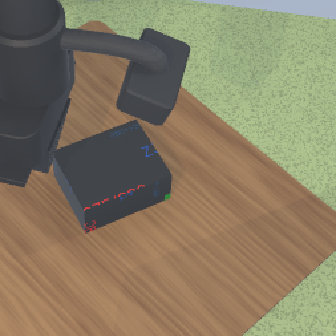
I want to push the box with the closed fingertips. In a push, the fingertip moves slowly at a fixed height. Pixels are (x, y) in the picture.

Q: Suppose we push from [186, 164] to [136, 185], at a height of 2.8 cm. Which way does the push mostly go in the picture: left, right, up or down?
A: left

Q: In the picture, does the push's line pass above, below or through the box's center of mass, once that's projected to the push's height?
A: Below it

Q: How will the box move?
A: It slides, and turns clockwise by about 25° (seen from above).
